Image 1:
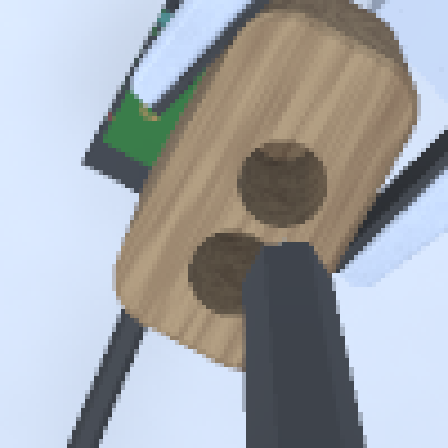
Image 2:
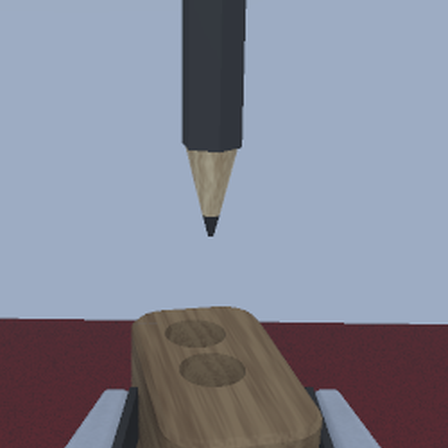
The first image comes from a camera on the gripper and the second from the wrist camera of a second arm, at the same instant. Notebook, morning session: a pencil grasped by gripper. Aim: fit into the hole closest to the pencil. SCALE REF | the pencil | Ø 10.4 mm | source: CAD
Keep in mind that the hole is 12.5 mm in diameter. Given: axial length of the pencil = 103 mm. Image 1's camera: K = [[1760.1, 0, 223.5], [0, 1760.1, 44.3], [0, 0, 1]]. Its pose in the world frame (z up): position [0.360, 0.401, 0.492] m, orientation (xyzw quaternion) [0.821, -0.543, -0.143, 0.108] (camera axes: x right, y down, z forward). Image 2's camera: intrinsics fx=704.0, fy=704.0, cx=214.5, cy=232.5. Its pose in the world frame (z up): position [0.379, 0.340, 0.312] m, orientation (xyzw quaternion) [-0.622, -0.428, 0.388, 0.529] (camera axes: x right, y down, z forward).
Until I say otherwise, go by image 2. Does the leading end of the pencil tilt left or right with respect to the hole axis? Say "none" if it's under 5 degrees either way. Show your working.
Leading end at [210, 235]
30 mm back along its center line: [212, 60]
If it were straight, that would be at [217, 60]
The difference has a component of 4.5 px left
At about 6.21 px/mm, that's 4.5 / 6.21 = 0.7 mm
Its back end leans asin(0.7 / 30) = 1° that way, so its leading end points right
Final answer: none
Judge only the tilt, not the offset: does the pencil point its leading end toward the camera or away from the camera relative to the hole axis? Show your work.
If it were straight, the pencil would be seen about 71° from end-on
It's seen about 69° from end-on
Its back end leans 71 - 69 = 2° toward the camera, so its leading end points away from the camera
Final answer: away
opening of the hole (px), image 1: [282, 184]
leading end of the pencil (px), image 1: [283, 244]
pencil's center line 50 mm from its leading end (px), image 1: [298, 379]
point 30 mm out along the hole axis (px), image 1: [280, 240]
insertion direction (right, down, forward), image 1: [0.04, -0.15, 0.99]
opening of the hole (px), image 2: [212, 369]
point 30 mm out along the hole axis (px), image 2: [218, 215]
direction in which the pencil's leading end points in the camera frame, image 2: [-0.01, 0.94, 0.35]
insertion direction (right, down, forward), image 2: [-0.04, 0.94, 0.32]
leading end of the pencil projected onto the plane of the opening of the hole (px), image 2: [205, 366]
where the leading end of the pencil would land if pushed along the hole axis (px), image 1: [284, 194]
